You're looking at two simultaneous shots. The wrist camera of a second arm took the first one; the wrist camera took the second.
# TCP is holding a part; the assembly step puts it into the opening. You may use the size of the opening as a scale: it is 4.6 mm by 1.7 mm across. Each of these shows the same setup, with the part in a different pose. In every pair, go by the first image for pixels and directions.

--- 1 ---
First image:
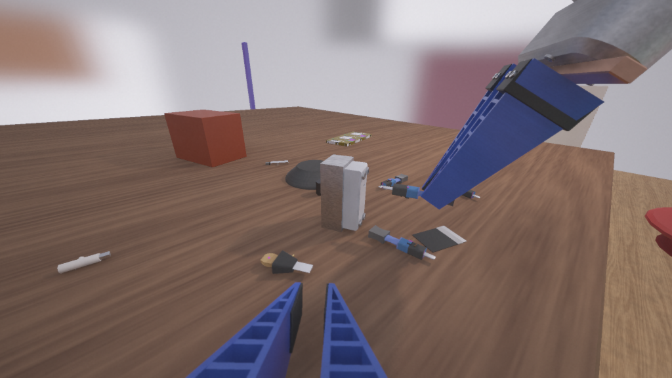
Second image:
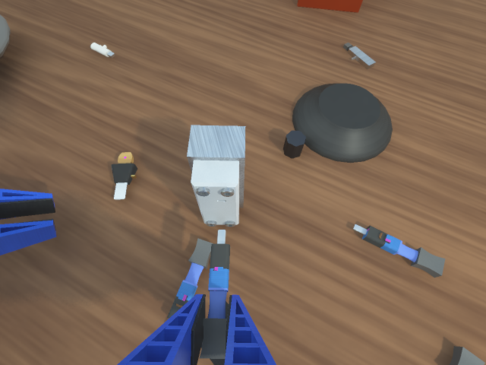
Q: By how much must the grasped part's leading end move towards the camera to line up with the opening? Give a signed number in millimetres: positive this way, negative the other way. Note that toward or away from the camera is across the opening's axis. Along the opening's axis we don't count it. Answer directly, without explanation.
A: 0.7
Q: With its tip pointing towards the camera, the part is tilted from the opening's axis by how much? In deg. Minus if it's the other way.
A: 0
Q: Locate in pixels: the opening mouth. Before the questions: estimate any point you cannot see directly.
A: (364, 185)
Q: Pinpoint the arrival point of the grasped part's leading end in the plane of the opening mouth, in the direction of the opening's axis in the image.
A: (364, 184)

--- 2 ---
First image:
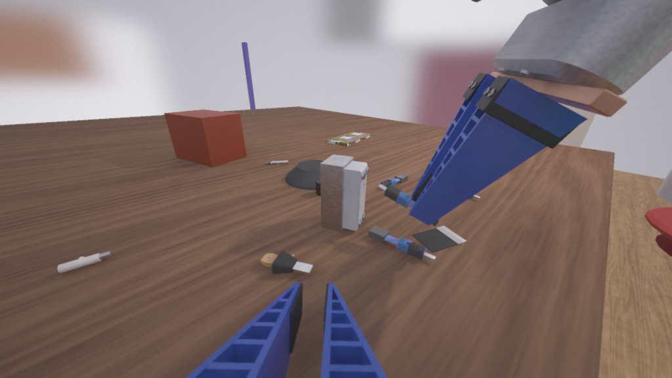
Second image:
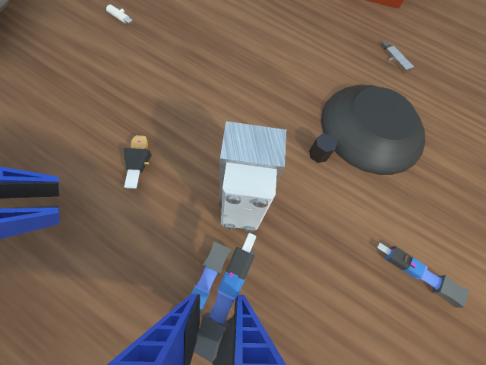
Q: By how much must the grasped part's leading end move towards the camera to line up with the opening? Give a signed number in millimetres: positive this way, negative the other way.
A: 1.8
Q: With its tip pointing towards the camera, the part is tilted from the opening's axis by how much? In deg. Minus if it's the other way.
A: -10
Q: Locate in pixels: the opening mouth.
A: (364, 185)
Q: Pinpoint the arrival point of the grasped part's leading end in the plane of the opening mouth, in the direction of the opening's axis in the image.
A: (365, 183)

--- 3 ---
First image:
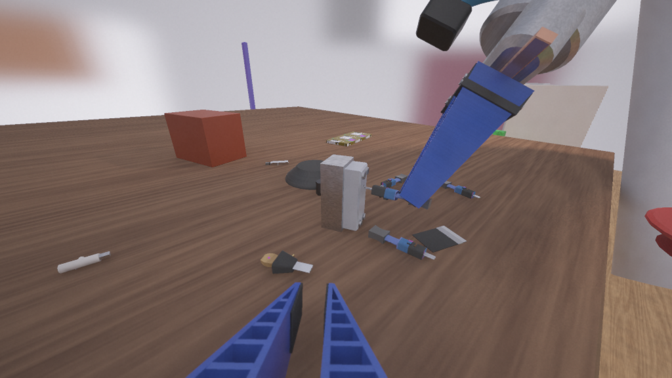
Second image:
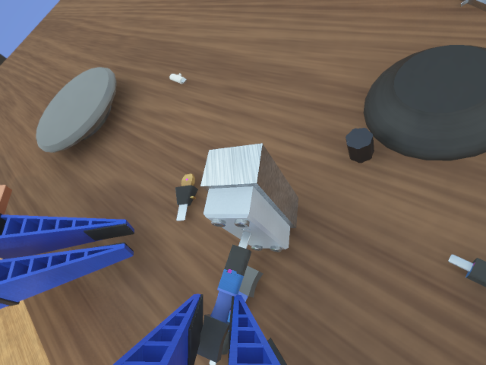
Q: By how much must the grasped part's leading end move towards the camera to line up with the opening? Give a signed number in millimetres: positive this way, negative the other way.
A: 0.7
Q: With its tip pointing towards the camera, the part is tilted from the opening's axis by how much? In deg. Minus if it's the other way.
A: -10
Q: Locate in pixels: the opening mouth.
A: (364, 185)
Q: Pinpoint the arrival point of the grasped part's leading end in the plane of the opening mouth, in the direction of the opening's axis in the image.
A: (364, 187)
